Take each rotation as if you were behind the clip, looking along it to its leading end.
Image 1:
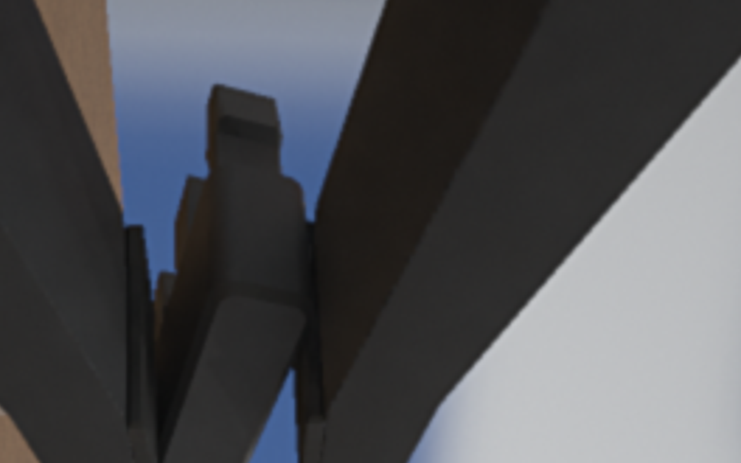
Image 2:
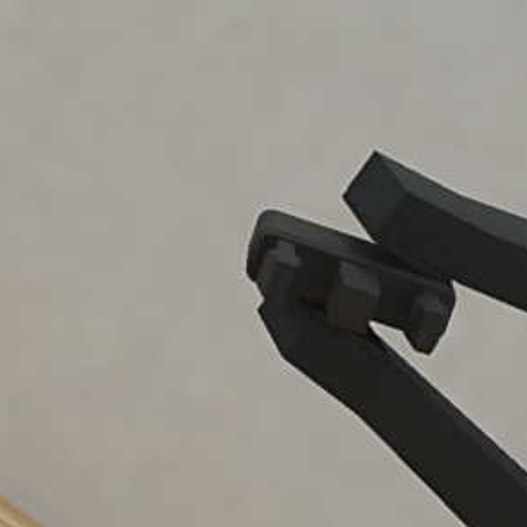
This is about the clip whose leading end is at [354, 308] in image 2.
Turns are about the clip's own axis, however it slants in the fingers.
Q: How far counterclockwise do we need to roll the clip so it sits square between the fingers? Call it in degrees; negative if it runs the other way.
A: 17
